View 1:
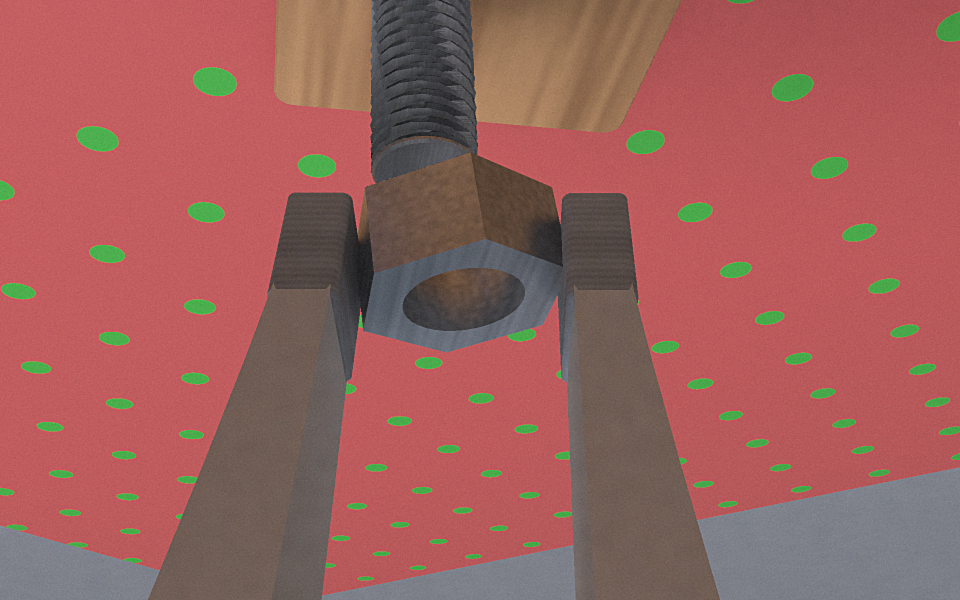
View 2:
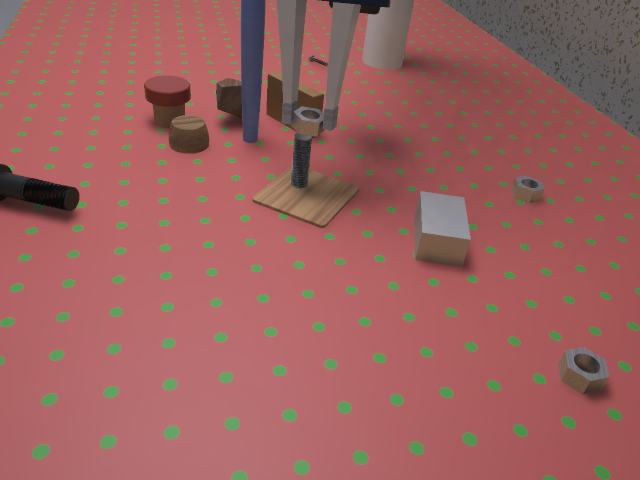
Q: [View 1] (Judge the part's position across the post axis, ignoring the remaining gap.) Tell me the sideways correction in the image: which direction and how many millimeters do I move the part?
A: Left, 3.5 mm
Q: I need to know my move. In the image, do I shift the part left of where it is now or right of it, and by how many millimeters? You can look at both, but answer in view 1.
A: Left of it, 3.5 mm
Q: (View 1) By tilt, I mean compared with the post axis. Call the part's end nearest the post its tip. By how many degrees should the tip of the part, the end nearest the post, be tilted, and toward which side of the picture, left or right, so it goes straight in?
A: 5° to the right
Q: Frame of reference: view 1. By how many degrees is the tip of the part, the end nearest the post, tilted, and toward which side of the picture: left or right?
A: 5° to the left
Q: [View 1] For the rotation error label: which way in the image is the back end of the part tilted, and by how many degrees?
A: Right, 5°
